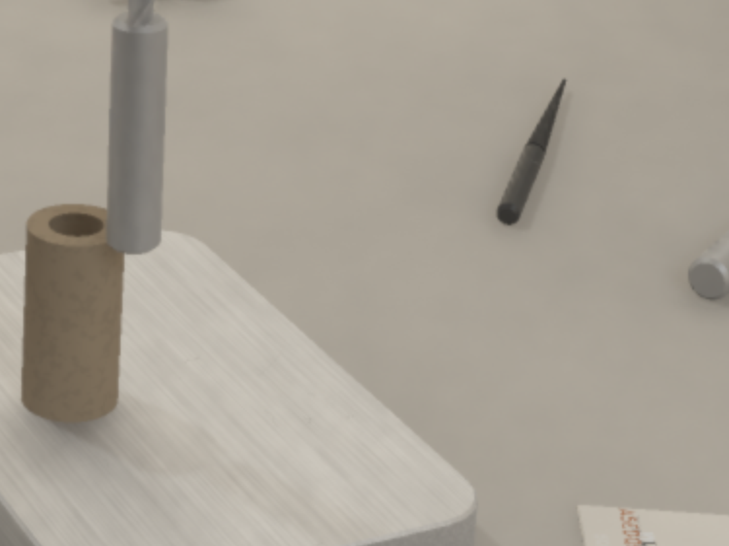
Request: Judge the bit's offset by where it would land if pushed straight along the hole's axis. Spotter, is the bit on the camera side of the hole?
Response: Yes
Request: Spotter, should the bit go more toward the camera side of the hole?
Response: No
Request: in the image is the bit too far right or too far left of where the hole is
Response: too far right
